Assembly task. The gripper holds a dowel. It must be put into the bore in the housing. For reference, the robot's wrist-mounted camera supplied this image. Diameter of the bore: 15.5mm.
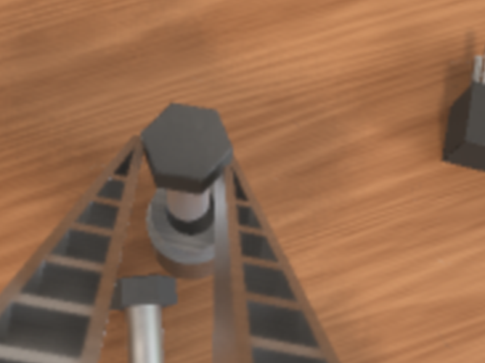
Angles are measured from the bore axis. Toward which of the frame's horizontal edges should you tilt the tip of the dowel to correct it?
Toward the top edge
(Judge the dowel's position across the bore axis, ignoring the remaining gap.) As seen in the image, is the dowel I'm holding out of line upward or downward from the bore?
upward
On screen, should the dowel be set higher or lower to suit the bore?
lower
